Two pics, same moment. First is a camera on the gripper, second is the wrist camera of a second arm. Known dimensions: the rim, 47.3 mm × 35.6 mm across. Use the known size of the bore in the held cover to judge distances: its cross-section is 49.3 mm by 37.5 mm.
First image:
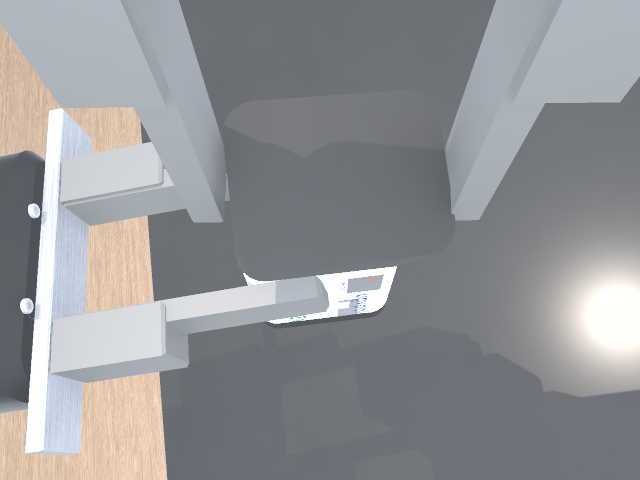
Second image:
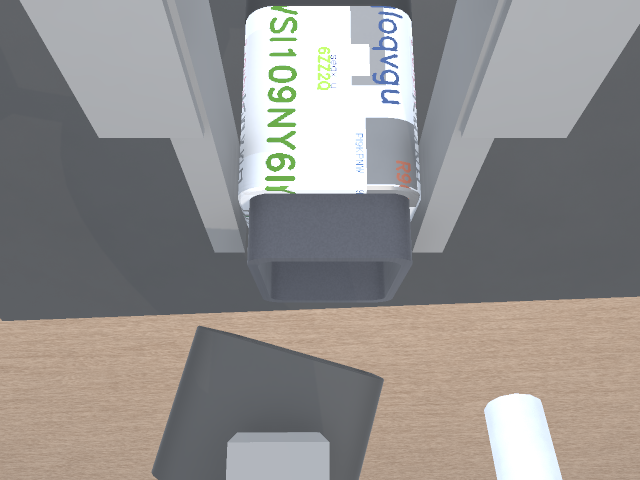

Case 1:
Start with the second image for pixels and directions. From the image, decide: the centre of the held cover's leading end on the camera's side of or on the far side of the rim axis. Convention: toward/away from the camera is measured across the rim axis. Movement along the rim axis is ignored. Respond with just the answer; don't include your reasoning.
Far side
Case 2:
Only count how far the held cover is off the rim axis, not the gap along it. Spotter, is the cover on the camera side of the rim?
No
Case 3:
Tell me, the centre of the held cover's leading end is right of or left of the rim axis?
Left
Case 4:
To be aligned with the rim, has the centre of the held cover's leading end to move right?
Yes
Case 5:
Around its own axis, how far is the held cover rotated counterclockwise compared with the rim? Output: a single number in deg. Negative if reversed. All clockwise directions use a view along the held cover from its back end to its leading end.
+1
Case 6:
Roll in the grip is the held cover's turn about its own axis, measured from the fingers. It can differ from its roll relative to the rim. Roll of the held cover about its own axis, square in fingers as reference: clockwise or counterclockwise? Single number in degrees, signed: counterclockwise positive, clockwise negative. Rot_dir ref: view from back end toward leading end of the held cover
+7
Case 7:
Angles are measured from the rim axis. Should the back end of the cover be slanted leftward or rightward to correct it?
It should be slanted rightward.
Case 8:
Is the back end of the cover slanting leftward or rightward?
It slants leftward.
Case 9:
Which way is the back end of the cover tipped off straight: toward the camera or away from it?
The back end is tipped away from the camera.
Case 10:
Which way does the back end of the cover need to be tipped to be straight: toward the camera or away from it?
The back end needs to be tipped toward the camera.
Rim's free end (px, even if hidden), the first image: (316, 205)
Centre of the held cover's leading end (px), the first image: (323, 203)
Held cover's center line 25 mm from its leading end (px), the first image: (337, 183)
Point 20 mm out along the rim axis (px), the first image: (314, 174)
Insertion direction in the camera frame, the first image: [0.01, 0.38, 0.92]
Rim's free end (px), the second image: (328, 283)
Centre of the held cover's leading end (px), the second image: (296, 352)
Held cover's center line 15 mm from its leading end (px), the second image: (278, 415)
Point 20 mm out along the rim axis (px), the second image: (328, 366)
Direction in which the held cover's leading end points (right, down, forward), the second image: [0.27, -0.95, 0.18]
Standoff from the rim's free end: 16.5 mm
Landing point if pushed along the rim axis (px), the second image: (297, 285)
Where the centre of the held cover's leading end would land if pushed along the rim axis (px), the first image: (324, 226)
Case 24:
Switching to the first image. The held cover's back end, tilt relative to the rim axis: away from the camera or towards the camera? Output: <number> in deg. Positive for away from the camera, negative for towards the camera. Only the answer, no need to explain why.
-15
